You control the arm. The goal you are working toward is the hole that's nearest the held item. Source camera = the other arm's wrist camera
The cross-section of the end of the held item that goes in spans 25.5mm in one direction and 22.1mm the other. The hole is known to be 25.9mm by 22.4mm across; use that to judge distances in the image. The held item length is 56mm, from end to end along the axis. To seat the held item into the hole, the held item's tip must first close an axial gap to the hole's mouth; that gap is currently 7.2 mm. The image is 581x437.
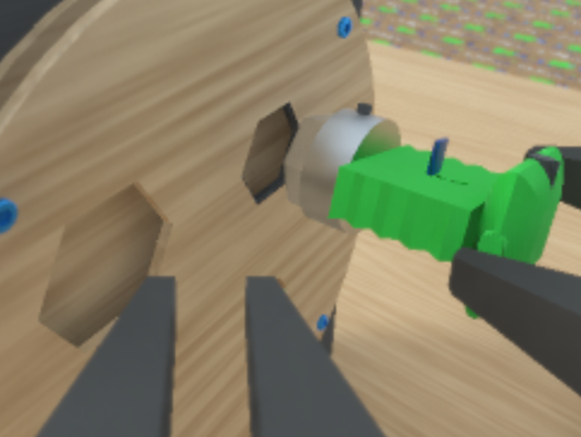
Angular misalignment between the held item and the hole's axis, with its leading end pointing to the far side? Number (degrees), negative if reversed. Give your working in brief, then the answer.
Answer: If it were straight, the held item would be seen about 64° from end-on
It's seen about 64° from end-on
Its tail end leans 64 - 64 = 0°
Final answer: 0
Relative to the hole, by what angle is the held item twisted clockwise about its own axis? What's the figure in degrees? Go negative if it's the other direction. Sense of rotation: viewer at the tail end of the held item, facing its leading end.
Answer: 16
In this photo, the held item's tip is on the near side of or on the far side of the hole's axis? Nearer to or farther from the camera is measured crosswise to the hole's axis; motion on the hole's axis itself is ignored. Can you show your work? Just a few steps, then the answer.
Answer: Leading end at (307, 155), hole at (273, 153)
Gap along the axis ≈ 7.2 mm
Pushed straight in, it lands at (283, 147)
Its miss has a component of 7.5 px to the far side
Scale that way ≈ 1.85 px/mm
Offset = 7.5 / 1.85 = 4.1 mm
Final answer: Far side
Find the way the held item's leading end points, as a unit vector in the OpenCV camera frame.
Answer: [-0.78, -0.29, 0.56]
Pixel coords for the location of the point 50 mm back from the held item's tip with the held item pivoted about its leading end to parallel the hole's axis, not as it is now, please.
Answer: (512, 224)
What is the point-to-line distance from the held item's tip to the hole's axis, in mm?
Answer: 4.6 mm
